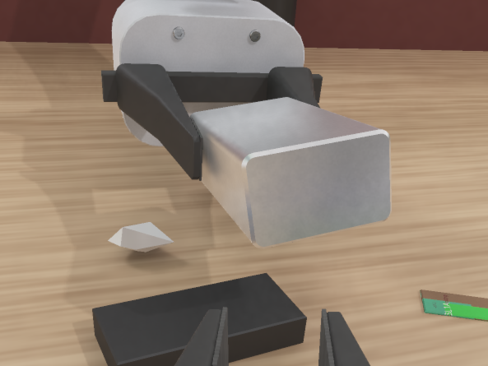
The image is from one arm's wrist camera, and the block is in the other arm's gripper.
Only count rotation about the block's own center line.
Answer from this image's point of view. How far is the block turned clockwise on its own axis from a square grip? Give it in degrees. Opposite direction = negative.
-8.8
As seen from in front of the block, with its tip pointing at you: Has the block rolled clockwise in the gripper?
no
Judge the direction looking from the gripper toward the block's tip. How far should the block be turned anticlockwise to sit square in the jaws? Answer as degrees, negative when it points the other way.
8.8
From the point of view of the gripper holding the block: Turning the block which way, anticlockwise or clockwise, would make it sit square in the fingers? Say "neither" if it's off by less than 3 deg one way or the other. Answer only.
anticlockwise
